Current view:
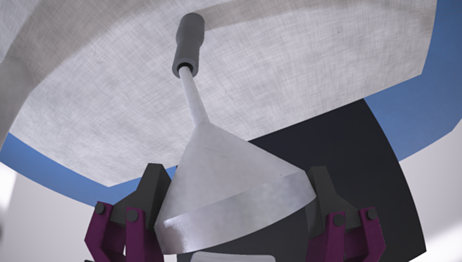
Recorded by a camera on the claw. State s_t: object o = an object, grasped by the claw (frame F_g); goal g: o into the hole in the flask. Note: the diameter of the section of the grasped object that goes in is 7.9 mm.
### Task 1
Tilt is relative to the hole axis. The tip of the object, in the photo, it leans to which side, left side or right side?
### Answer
left
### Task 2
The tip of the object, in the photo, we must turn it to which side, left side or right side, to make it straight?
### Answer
right
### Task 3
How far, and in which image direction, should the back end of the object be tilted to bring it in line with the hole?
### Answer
17.0° to the left
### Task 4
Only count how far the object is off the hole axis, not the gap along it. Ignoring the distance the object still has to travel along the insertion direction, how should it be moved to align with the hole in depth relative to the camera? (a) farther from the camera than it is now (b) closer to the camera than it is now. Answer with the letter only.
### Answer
a
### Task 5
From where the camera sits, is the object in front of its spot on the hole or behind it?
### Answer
in front
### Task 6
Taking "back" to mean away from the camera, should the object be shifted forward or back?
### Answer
back
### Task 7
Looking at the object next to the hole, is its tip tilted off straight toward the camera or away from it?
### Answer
Its tip is tilted off toward the camera.
